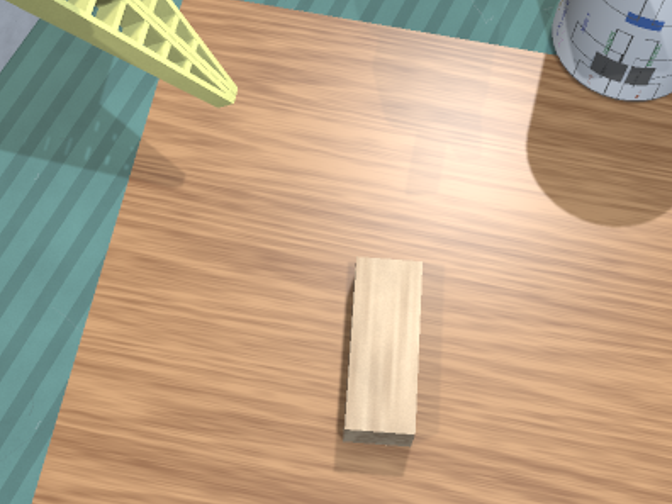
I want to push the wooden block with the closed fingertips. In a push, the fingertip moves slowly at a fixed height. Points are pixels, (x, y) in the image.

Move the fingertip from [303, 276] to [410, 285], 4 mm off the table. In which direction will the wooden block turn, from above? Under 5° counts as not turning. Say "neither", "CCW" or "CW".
CW
